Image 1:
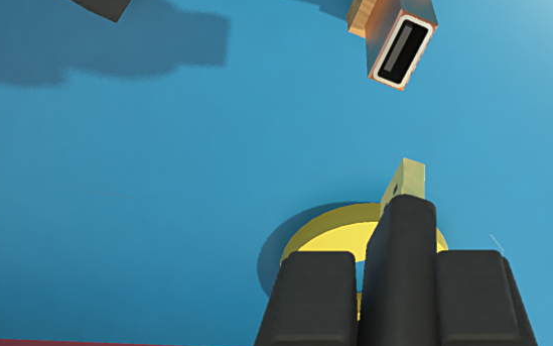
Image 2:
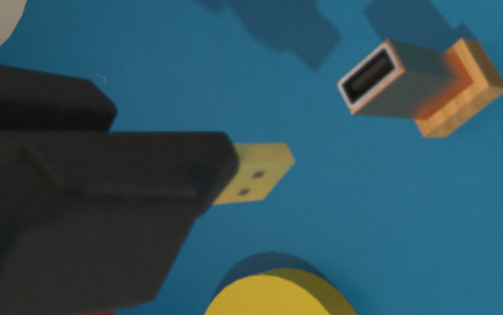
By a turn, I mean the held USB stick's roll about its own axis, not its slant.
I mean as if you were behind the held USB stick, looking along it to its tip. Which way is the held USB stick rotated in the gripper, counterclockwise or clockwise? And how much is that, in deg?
21.5 degrees clockwise

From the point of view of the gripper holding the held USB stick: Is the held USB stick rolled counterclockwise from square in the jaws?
No

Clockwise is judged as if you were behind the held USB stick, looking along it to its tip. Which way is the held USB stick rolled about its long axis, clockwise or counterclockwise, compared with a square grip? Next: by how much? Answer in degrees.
21.5 degrees clockwise
